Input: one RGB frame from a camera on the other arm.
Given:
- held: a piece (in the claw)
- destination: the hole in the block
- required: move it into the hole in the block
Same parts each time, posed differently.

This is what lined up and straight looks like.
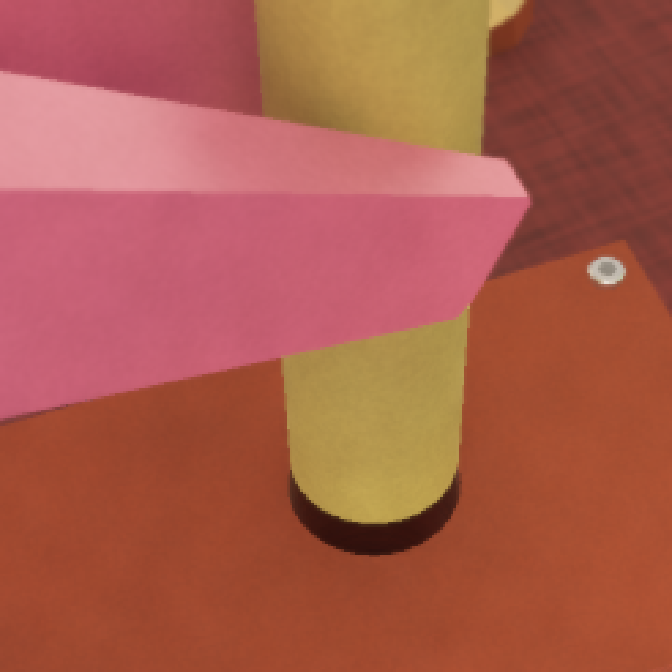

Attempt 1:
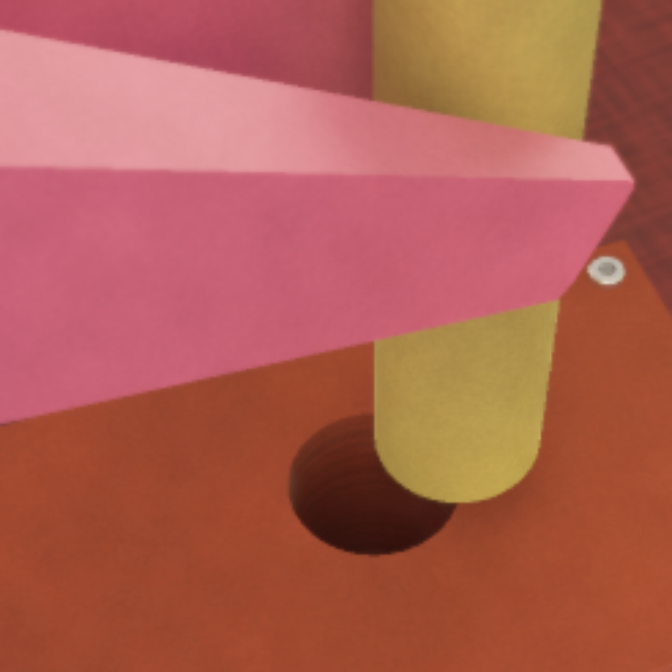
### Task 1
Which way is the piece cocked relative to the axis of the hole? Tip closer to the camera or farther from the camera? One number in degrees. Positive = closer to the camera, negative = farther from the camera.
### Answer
0

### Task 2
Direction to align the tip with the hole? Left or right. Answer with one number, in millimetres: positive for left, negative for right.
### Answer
11

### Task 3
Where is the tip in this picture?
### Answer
(457, 434)

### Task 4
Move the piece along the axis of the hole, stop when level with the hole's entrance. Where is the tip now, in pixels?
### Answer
(456, 446)

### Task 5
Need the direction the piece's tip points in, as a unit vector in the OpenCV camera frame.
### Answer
[0.04, 0.49, 0.87]

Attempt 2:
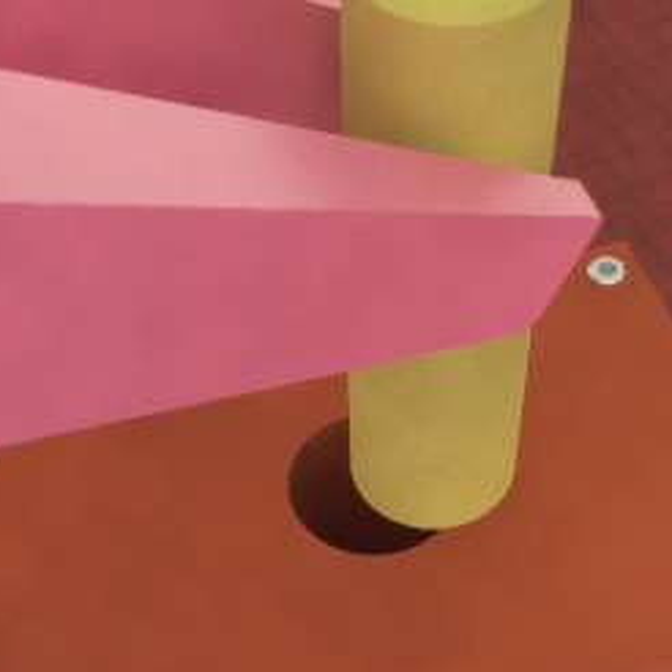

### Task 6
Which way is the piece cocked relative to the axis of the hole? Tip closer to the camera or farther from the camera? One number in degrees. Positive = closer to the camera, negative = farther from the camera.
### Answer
0

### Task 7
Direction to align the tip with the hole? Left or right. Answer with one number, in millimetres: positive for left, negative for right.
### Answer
8

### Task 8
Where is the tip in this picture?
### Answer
(432, 460)

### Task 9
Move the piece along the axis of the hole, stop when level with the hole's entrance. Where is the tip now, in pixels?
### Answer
(432, 461)

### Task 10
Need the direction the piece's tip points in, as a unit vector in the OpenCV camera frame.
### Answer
[0.04, 0.49, 0.87]

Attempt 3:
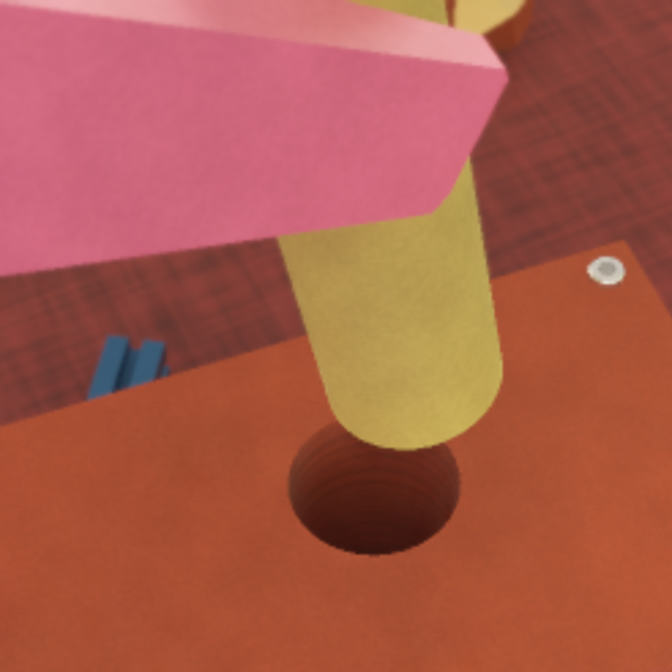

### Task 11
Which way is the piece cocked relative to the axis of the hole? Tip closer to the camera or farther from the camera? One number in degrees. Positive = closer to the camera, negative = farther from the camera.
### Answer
-2

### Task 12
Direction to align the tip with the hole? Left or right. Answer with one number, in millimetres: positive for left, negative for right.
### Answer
5

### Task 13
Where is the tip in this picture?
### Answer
(413, 375)

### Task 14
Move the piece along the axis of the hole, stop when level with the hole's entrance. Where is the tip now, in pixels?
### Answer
(411, 467)

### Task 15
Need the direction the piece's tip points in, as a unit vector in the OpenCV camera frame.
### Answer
[0.20, 0.46, 0.86]

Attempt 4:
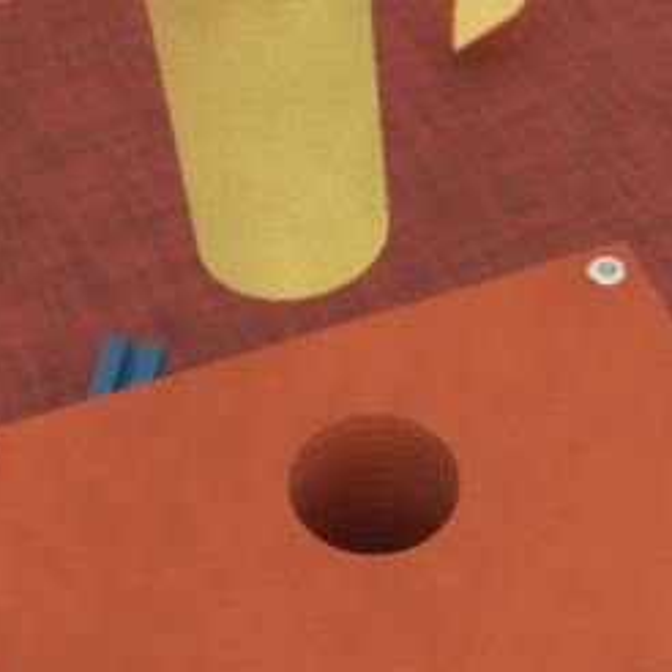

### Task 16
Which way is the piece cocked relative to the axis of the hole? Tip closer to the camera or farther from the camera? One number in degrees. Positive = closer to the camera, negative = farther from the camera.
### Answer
4

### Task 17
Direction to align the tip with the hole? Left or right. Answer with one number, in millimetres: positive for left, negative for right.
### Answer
-9

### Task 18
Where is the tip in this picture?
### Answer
(292, 230)

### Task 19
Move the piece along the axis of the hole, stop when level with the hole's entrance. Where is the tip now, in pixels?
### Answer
(305, 441)

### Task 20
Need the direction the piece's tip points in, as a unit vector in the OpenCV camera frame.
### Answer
[0.11, 0.55, 0.83]

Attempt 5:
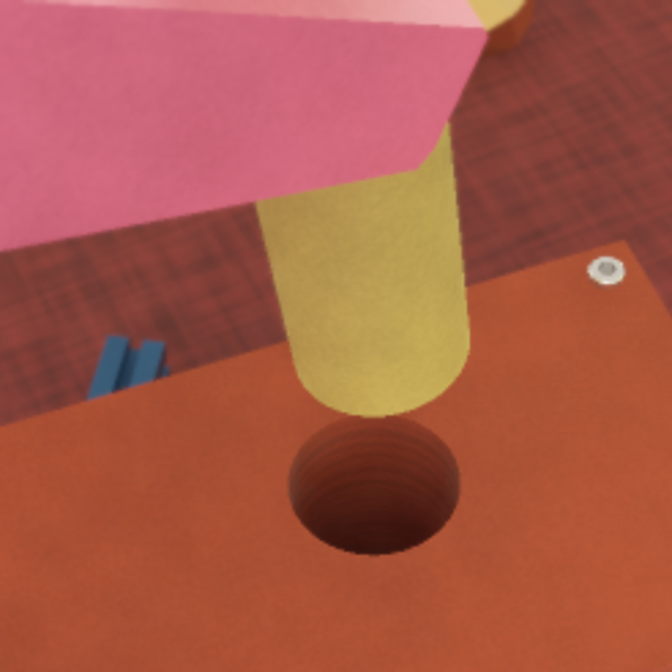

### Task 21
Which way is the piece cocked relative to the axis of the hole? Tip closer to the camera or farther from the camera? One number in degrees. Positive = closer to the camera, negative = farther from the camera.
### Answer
0

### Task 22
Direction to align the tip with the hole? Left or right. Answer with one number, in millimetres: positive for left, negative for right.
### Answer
1

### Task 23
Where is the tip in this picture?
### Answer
(381, 345)

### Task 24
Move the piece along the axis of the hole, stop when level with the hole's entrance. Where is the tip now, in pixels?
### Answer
(380, 447)

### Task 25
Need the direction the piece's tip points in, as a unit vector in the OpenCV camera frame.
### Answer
[0.15, 0.49, 0.86]

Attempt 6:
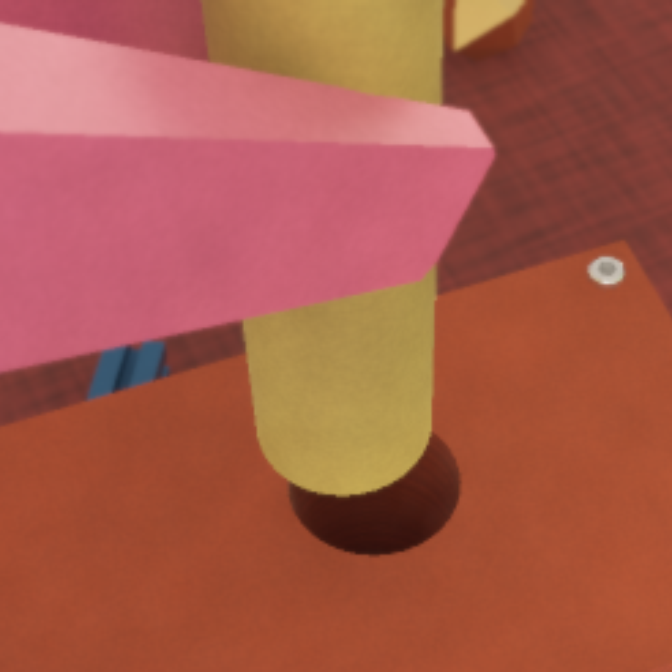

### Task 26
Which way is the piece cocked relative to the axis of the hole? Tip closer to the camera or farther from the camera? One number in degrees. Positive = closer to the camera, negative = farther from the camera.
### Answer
-2

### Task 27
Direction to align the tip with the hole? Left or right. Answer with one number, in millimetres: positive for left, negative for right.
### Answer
-4

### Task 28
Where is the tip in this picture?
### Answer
(343, 421)

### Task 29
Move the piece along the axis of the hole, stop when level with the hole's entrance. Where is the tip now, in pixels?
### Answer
(345, 490)

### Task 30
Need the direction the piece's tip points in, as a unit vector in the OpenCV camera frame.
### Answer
[0.06, 0.47, 0.88]
